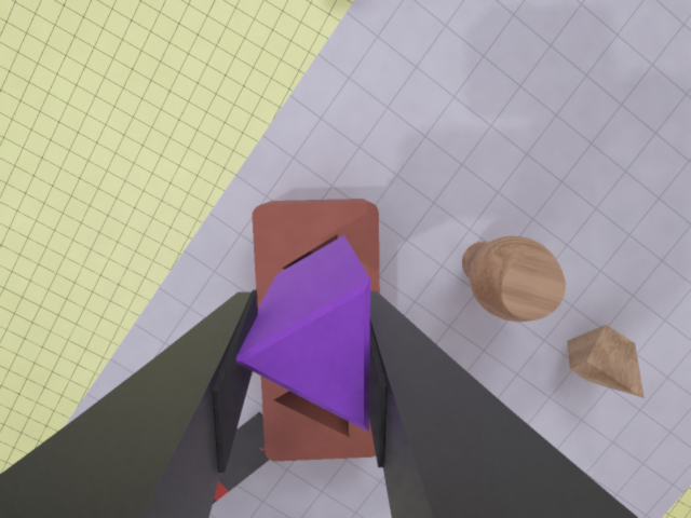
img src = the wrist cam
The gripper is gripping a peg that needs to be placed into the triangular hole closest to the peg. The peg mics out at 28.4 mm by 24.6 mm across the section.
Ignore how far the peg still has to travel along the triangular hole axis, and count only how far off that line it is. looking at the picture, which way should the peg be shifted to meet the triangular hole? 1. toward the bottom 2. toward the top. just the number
1
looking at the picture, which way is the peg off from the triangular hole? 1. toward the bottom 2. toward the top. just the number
2
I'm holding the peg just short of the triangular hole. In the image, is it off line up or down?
up
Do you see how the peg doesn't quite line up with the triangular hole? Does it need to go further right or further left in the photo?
It needs to go further left.
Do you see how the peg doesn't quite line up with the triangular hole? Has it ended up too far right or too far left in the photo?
It's ended up too far right.
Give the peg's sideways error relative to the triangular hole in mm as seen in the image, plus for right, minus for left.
+2 mm
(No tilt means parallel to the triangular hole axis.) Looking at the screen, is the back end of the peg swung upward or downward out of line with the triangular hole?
upward
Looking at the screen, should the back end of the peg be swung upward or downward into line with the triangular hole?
downward
